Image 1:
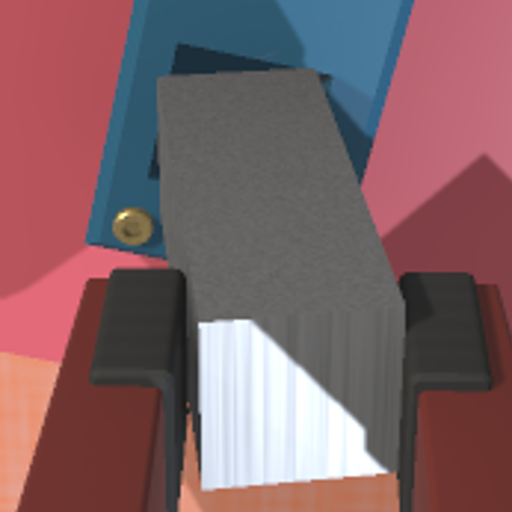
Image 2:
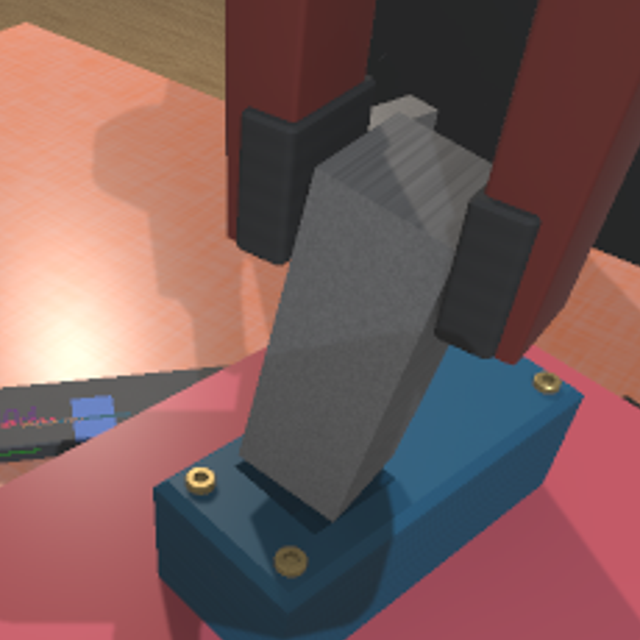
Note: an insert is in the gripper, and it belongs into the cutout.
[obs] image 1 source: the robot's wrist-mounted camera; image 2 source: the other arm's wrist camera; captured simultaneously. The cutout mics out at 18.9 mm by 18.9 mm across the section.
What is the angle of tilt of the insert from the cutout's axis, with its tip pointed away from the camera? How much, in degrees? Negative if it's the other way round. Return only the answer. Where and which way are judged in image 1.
1
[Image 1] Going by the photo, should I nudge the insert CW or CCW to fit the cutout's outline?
Nudge it 12° CW.
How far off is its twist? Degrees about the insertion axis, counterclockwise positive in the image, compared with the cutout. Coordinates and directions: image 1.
+12
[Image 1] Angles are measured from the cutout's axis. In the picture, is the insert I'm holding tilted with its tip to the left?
Yes
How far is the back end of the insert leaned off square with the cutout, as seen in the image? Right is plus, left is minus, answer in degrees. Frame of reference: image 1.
9°
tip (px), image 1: (236, 142)
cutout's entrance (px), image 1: (238, 127)
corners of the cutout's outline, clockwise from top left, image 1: (177, 42), (333, 75), (297, 209), (147, 178)
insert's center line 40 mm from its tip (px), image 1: (286, 337)
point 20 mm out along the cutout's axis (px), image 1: (232, 213)
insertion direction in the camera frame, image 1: [0.01, -0.43, 0.90]
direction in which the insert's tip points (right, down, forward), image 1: [-0.15, -0.42, 0.89]
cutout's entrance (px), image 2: (315, 472)
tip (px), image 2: (317, 455)
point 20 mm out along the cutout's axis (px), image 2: (330, 377)
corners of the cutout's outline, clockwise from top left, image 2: (234, 466), (315, 417), (396, 478), (314, 535)
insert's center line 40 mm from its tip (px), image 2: (398, 248)
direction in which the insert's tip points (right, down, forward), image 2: [-0.18, 0.56, 0.81]
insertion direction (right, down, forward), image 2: [-0.05, 0.64, 0.77]
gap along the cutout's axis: 3.8 mm
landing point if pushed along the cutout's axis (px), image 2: (314, 471)
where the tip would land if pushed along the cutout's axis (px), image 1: (237, 127)
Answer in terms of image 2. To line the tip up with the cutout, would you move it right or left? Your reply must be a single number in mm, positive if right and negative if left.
0.1
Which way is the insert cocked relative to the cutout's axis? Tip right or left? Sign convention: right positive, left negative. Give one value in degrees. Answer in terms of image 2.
-8
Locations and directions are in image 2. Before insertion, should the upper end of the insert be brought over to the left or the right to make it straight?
left
